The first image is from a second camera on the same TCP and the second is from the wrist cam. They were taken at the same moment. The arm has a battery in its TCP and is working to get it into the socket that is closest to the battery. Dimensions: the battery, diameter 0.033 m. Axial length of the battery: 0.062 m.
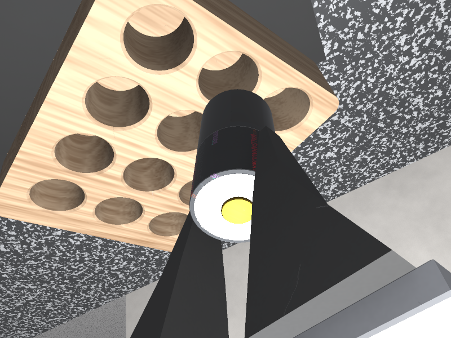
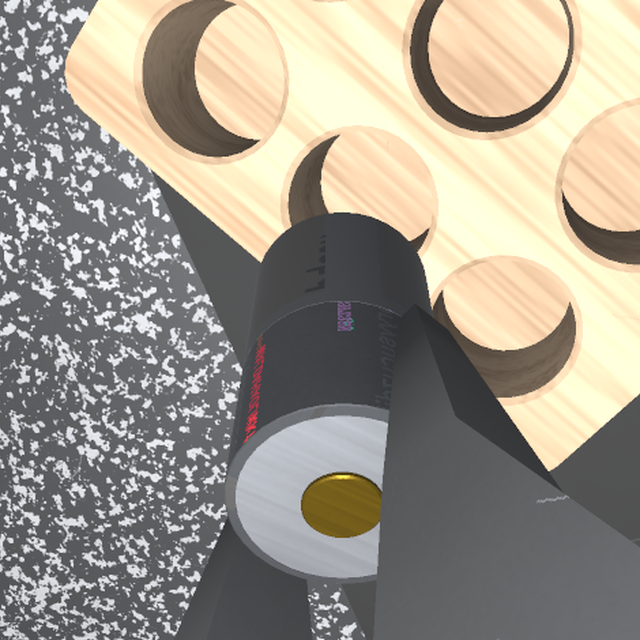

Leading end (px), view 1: [237, 121]
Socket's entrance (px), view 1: [229, 81]
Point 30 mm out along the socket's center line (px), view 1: [240, 115]
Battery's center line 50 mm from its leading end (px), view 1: [238, 188]
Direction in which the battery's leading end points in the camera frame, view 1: [0.02, -0.58, 0.81]
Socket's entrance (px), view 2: [358, 209]
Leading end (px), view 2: [341, 291]
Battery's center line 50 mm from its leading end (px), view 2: [342, 452]
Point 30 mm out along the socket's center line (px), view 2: [331, 236]
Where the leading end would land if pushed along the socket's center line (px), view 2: [377, 242]
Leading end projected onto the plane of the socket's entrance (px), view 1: [220, 70]

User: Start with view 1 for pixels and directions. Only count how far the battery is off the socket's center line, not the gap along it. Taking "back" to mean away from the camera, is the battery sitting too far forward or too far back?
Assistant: too far forward

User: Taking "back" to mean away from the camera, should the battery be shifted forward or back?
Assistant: back

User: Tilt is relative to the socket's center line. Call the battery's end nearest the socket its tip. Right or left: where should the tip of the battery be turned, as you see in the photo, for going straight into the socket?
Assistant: left

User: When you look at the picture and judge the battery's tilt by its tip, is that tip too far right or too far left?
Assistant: The tip is too far right.

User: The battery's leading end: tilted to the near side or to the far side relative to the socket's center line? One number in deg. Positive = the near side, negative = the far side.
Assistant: -15

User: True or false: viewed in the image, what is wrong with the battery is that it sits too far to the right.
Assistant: False

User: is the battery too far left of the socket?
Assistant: yes
